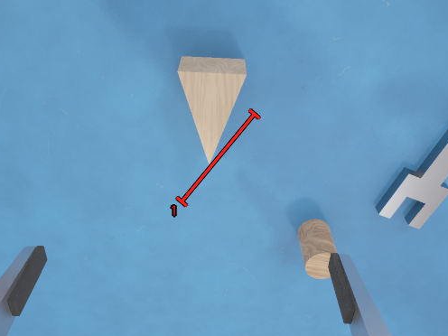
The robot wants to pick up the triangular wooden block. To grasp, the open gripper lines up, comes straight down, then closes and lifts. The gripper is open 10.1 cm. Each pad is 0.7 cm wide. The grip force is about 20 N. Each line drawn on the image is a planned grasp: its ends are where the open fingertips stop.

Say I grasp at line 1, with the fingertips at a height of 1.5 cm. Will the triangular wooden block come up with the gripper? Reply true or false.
false
